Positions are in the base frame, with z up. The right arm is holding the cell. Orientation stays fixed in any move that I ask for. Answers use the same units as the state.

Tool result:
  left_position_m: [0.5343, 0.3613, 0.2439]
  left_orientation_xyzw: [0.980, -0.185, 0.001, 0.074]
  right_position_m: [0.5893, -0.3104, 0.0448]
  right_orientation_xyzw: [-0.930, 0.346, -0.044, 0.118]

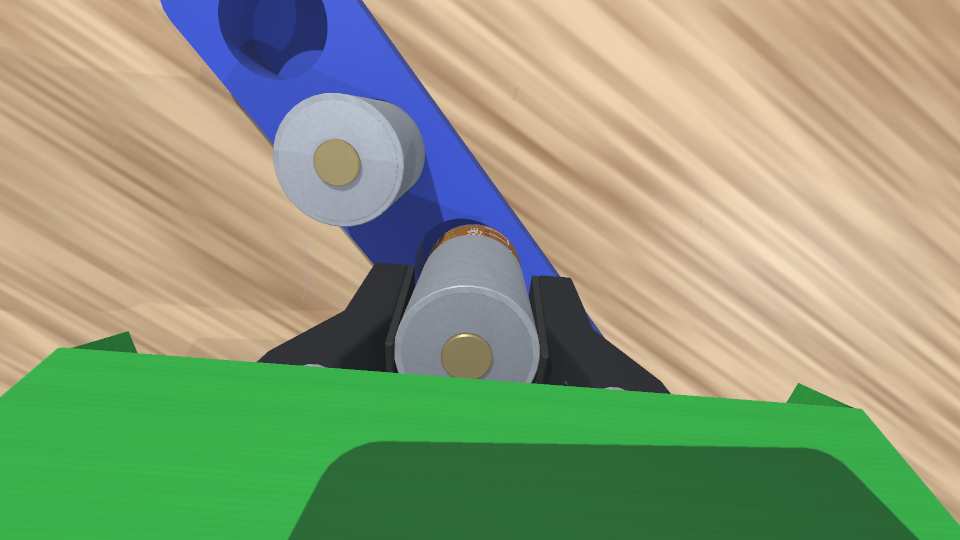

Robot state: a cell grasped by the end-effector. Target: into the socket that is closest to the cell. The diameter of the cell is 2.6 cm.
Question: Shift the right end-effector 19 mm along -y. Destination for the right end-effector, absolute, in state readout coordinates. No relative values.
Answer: [0.5893, -0.3294, 0.0448]
